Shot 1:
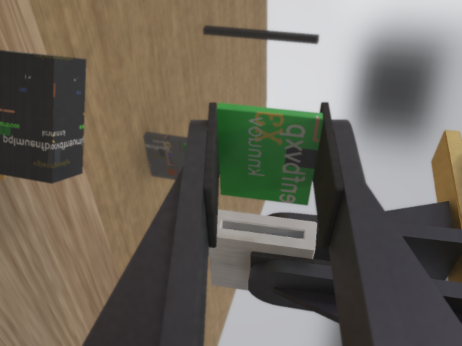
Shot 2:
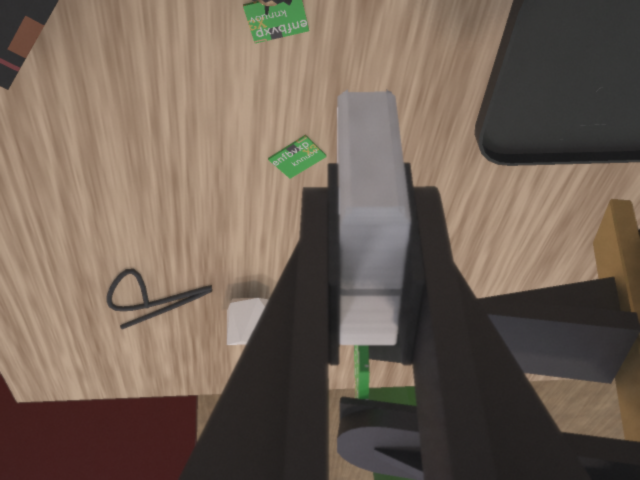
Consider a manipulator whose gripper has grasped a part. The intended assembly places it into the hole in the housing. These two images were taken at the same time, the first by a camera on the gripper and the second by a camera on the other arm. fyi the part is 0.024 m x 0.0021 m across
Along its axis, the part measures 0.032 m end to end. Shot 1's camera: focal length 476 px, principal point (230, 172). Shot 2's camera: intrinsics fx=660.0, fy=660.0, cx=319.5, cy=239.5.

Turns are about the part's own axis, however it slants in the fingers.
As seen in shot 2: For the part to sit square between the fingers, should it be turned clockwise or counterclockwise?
clockwise
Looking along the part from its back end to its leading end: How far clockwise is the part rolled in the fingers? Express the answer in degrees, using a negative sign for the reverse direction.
9
